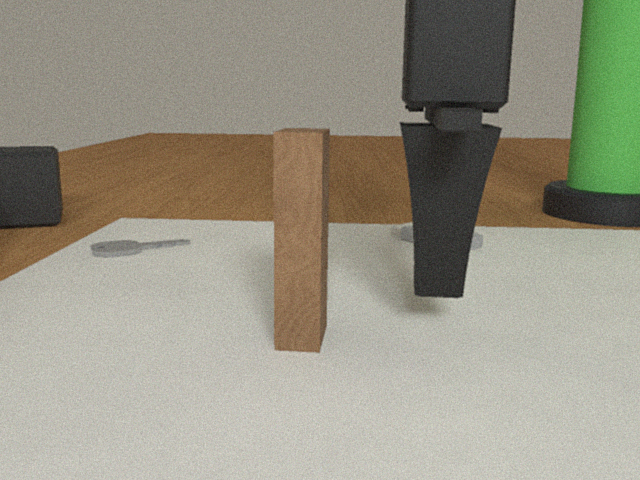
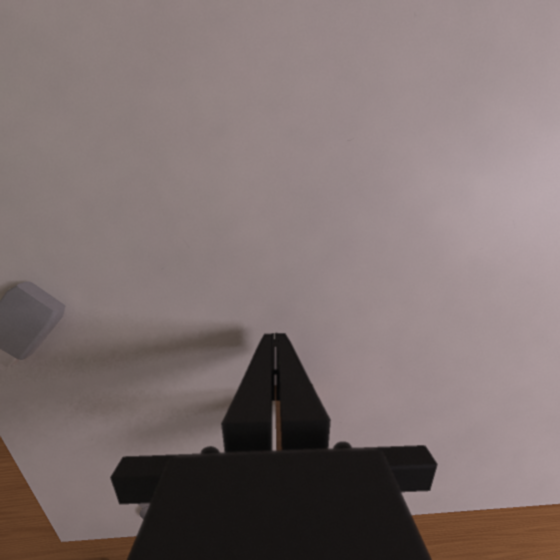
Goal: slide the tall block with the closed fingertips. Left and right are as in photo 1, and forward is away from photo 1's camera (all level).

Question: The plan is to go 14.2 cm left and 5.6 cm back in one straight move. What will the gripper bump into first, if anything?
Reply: The tall block
